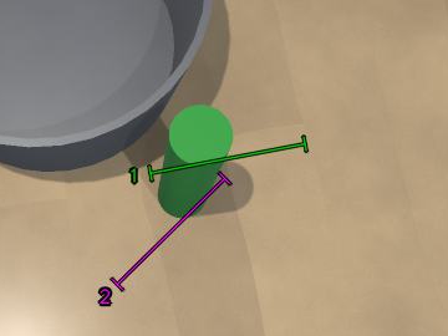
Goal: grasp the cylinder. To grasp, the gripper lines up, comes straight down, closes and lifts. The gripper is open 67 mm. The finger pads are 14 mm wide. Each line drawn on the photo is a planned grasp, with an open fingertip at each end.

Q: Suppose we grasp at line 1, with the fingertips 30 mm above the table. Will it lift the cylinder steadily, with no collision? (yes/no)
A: yes
